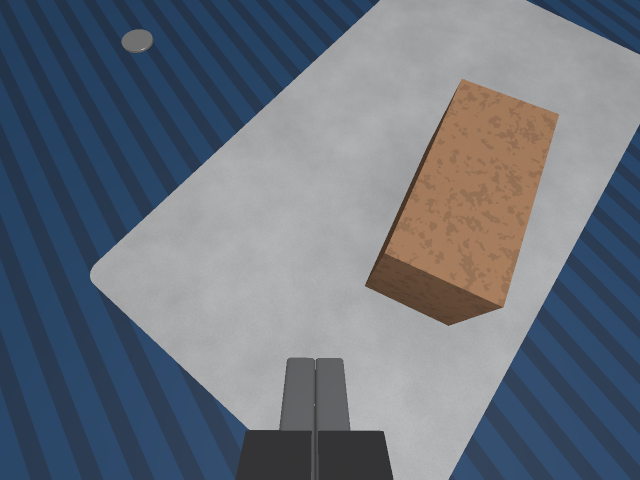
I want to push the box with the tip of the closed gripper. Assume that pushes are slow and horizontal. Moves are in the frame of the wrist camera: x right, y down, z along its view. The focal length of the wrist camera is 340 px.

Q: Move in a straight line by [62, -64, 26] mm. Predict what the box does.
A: It slides along with almost no turn.

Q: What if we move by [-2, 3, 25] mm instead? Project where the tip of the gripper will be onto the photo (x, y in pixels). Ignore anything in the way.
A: [311, 362]

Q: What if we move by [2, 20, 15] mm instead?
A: [319, 403]

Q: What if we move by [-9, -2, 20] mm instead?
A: [298, 356]

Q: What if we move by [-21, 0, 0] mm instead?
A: [268, 375]

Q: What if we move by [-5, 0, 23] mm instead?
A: [306, 357]
